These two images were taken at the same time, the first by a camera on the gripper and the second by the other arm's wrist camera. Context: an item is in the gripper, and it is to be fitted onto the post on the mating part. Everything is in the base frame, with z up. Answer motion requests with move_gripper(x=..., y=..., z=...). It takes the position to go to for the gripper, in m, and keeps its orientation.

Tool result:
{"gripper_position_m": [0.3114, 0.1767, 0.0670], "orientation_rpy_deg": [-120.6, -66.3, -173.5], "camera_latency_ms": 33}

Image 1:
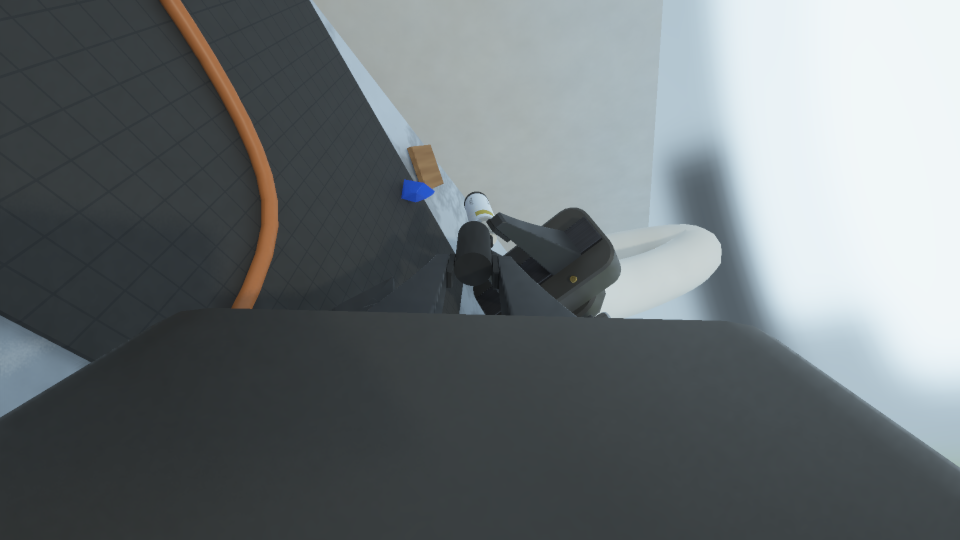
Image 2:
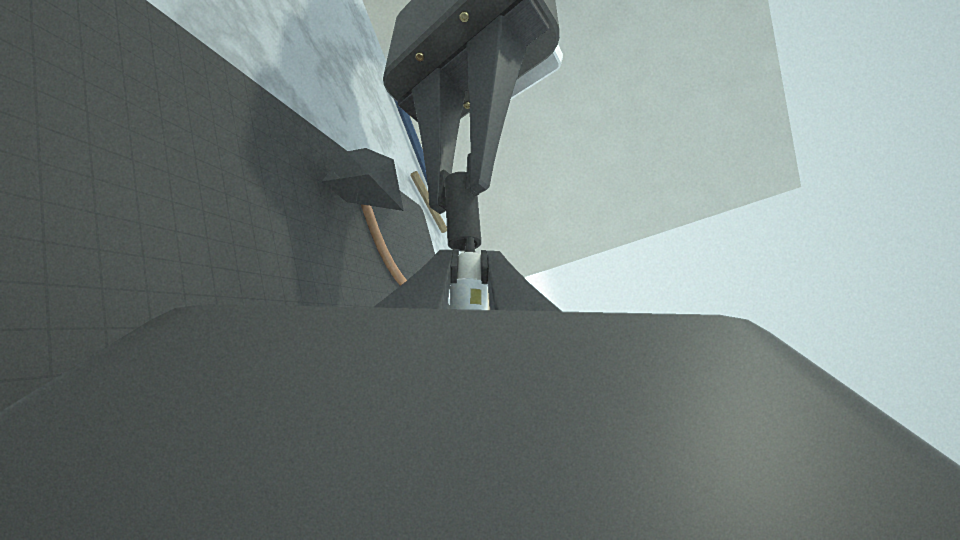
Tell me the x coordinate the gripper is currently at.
0.3114 m
